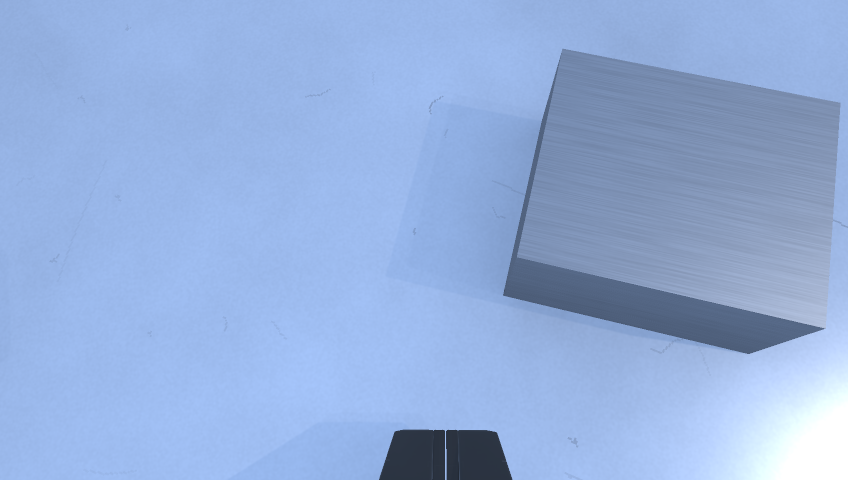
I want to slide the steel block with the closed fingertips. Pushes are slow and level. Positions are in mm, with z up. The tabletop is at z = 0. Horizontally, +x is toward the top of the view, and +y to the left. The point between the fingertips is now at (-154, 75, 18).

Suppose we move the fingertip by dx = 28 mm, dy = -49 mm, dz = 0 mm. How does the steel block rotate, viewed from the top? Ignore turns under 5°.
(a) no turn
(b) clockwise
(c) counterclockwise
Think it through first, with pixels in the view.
The push goes from (445, 436) to (700, 284).
In the view, it goes mostly right.
The center of mass is at (658, 206). Projected to the push's height, it's at (663, 201).
The push's line passes below the center of mass.
Pushing right, below the center of mass, turns it counterclockwise.
Answer: c
